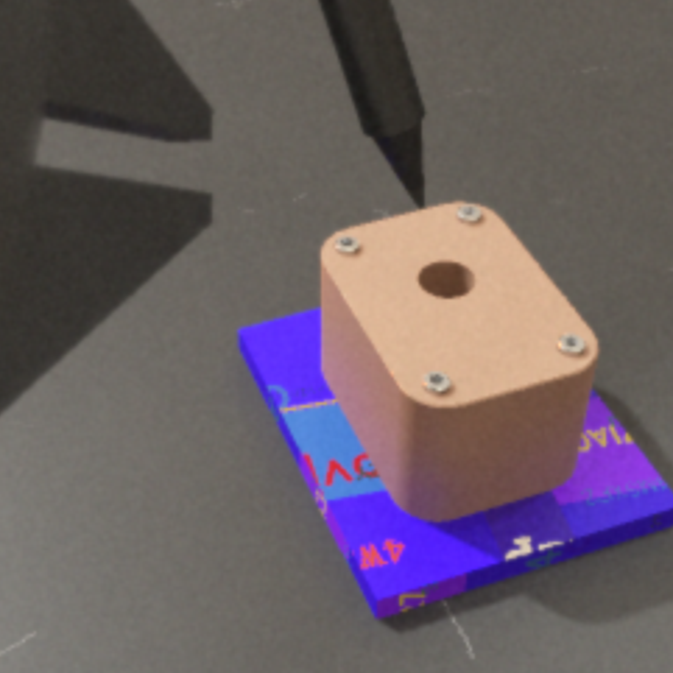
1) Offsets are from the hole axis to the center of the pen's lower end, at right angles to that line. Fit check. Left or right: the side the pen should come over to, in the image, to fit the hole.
Right

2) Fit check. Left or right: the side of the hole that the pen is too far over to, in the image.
Left

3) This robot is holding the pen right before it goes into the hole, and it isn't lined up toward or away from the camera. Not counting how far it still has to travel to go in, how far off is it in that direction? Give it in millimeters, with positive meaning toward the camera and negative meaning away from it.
+14.7 mm

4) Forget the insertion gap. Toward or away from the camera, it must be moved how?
Away from the camera

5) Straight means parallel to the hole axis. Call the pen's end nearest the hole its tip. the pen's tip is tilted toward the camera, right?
yes

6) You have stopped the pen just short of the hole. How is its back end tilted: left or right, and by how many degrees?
Left, 19°

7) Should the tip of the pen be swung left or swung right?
It should be swung left.
